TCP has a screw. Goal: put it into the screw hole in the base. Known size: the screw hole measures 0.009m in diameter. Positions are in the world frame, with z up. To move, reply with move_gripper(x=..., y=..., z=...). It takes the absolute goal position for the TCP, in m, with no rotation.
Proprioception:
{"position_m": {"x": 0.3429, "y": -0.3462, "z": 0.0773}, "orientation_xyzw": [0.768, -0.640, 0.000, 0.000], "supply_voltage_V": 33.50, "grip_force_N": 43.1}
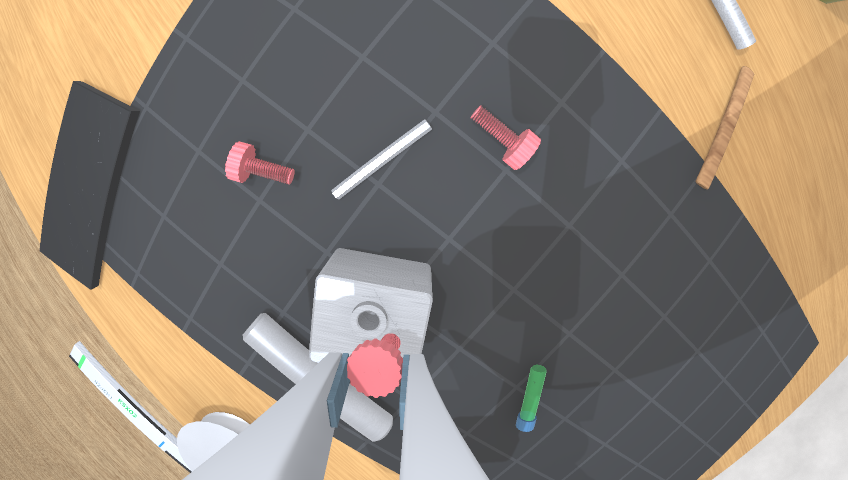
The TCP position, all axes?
{"x": 0.3429, "y": -0.3462, "z": 0.0773}
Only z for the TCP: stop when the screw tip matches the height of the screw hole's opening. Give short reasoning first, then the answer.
Now at {"x": 0.3429, "y": -0.3462, "z": 0.0773}
Move by {"x": 0.0000, "y": 0.0000, "z": -0.0085}
x: 0.3429 + 0.0000 = 0.3429
y: -0.3462 + 0.0000 = -0.3462
z: 0.0773 - 0.0085 = 0.0688
Answer: move_gripper(x=0.3429, y=-0.3462, z=0.0688)
